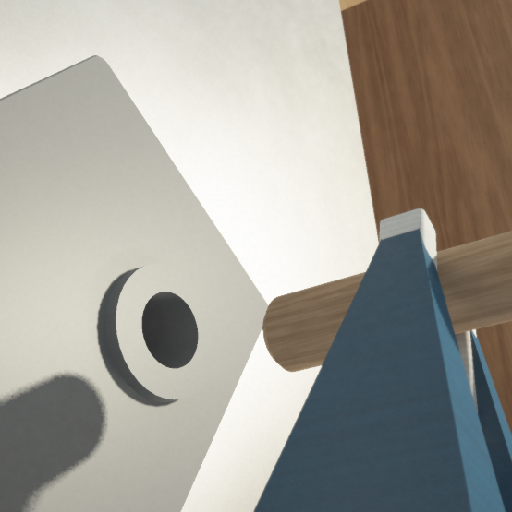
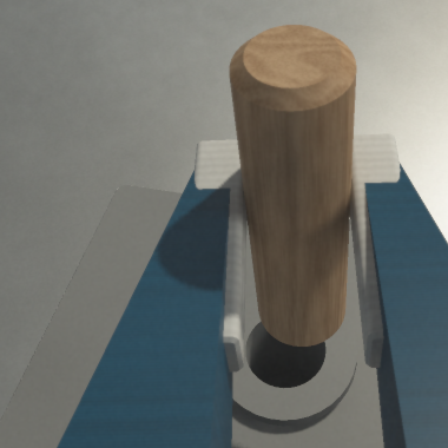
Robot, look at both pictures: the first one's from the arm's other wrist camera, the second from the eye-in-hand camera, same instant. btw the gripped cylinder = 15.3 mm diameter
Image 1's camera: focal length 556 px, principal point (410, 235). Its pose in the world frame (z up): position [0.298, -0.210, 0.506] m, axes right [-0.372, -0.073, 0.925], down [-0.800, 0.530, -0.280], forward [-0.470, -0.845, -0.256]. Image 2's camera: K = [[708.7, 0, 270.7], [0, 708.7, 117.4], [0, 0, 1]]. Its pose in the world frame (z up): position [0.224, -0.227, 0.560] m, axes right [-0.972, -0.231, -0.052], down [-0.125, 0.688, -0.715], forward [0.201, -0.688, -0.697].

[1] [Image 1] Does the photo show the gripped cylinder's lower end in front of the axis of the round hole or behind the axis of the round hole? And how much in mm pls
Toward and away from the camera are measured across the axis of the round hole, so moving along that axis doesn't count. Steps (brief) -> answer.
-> Image 1: tip at (279, 335), round hole at (171, 329)
Image 2: tip at (302, 311), round hole at (285, 349)
Let g be the gap along the axis, d the offset away from image 1's camera, and s the offset downward in image 1
s ≈ 7.2 mm
In image 1 it looks 18.6 mm out along the axis: 0.77 g + 0.64 d - 0.02 s = 18.6
In image 2 it looks 3.4 mm across the axis (right is positive): 0.77 d + 0.64 s = 3.4
Solving: g = 25.6 mm, d = -1.6 mm
Answer: In front, 1.6 mm
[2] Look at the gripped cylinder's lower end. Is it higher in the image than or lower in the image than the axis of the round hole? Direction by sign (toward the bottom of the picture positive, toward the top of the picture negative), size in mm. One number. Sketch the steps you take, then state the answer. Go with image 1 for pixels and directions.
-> Tip at (279, 335), round hole at (171, 329)
Gap along the axis ≈ 25.6 mm
Pushed straight in, it lands at (174, 363)
Its miss has a component of 33.9 px toward the bottom of the picture
Scale that way ≈ 4.69 px/mm
Offset = 33.9 / 4.69 = 7.2 mm
Answer: 7.2
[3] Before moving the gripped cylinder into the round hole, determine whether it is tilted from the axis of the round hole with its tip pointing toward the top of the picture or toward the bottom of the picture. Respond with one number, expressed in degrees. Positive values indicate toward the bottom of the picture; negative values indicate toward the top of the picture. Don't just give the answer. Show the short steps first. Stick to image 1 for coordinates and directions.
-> Tip at (279, 335)
30 mm back along its center line: (419, 299)
If it were straight, that would be at (418, 297)
The difference has a component of 1.6 px toward the bottom of the picture
At about 5.4 px/mm, that's 1.6 / 5.4 = 0.3 mm
Its back end leans asin(0.3 / 30) = 1° that way, so its tip points toward the top of the picture
Answer: -1
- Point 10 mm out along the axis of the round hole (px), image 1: (210, 318)
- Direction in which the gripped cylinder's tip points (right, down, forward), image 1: [-0.93, 0.27, 0.26]
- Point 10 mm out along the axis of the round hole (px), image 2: (283, 324)
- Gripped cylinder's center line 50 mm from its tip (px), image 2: (294, 109)
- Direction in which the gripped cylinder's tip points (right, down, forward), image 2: [0.05, 0.71, 0.71]
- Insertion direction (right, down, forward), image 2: [0.05, 0.71, 0.70]
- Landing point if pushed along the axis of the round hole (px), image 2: (304, 377)
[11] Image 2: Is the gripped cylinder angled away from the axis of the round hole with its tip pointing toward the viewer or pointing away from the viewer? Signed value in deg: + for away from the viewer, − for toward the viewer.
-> 1
